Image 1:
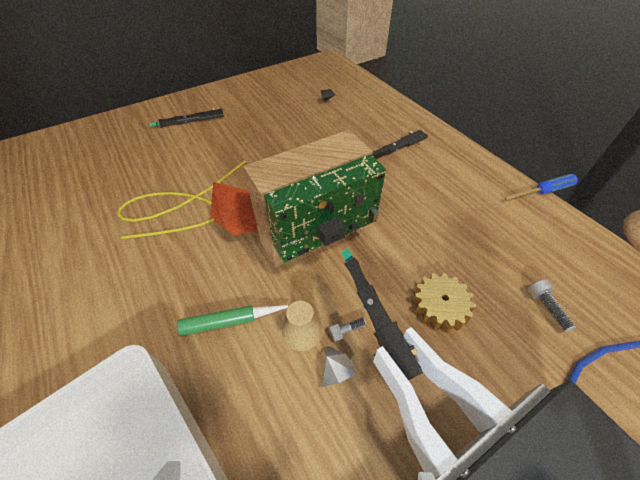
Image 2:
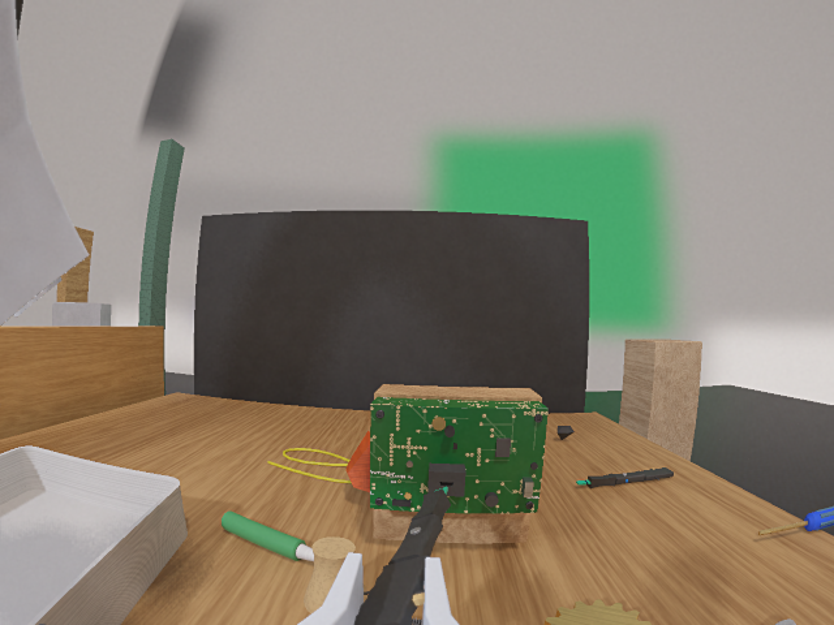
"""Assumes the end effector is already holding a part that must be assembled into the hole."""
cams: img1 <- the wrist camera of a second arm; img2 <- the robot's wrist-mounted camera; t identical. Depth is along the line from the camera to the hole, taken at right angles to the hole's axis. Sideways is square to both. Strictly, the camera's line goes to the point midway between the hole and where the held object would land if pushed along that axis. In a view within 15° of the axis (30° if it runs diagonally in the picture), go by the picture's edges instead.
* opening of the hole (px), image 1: (335, 236)
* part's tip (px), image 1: (344, 250)
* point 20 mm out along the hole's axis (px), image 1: (348, 253)
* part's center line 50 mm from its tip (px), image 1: (372, 304)
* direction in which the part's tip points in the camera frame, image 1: [-0.35, -0.72, 0.59]
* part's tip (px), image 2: (441, 490)
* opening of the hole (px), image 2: (446, 484)
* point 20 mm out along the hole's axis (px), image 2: (446, 499)
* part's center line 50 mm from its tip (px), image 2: (419, 540)
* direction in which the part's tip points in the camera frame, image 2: [0.22, 0.03, 0.97]
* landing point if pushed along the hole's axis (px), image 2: (442, 476)
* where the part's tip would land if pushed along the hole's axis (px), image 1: (332, 234)
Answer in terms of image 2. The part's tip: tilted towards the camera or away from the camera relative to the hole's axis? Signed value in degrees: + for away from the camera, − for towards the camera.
0
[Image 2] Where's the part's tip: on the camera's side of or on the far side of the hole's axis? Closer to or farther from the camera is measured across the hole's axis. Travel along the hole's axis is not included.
camera's side
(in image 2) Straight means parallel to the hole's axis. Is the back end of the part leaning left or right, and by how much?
Left, 9°
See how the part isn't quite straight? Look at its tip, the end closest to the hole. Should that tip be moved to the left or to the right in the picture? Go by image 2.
Left
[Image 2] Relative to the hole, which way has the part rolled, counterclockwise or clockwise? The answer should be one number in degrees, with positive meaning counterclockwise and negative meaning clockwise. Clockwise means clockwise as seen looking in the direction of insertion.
27
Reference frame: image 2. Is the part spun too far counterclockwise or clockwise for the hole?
Counterclockwise
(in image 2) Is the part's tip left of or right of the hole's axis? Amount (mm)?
left, 2 mm
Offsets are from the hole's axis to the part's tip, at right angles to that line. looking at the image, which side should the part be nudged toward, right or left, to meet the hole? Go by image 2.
right
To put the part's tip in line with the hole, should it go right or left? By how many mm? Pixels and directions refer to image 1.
right, 1 mm
